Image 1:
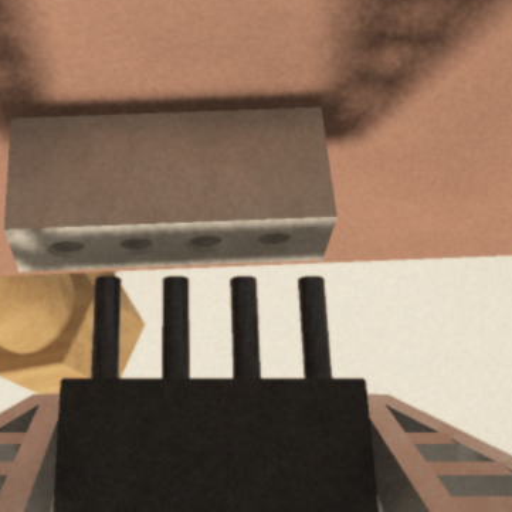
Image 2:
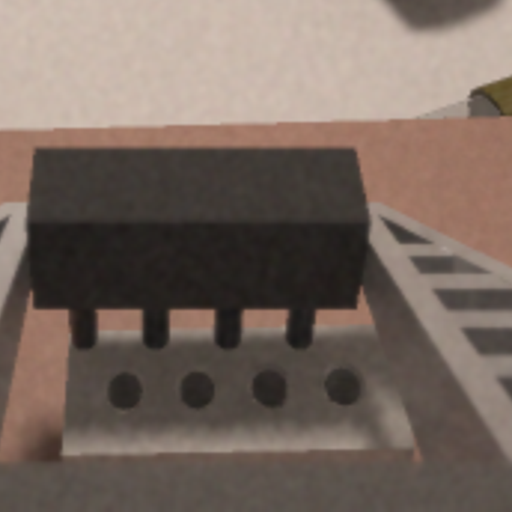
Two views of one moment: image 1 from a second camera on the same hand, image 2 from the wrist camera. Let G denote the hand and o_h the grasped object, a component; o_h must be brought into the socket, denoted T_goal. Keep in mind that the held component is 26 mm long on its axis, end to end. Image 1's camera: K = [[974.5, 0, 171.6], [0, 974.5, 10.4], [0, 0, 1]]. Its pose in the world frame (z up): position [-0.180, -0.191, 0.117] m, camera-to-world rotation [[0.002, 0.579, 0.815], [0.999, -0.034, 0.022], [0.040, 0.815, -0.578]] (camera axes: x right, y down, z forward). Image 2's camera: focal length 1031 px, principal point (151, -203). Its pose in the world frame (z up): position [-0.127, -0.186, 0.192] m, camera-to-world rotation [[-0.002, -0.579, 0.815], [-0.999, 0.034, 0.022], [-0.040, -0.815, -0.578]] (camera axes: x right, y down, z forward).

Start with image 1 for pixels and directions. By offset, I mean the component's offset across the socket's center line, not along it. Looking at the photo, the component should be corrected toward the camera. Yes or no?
Yes
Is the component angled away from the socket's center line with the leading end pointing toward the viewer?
yes
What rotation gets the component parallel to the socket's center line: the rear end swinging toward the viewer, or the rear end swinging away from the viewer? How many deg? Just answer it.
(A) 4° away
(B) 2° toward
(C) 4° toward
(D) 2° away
C
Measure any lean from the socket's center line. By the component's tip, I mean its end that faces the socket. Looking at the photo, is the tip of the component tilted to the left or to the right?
To the right.
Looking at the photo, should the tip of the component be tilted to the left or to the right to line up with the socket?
To the left.
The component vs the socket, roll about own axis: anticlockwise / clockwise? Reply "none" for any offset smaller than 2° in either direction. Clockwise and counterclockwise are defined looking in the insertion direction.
none
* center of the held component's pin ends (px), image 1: (209, 279)
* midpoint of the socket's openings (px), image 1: (171, 245)
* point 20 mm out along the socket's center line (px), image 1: (178, 428)
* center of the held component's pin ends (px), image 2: (191, 336)
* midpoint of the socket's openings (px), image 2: (233, 386)
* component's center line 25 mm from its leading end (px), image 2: (196, 188)
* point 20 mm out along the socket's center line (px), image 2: (234, 288)
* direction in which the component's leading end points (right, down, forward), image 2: [0.00, 0.86, 0.51]
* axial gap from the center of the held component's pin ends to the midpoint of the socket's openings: 2.7 mm
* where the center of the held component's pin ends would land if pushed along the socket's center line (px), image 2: (191, 348)
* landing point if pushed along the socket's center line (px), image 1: (208, 257)
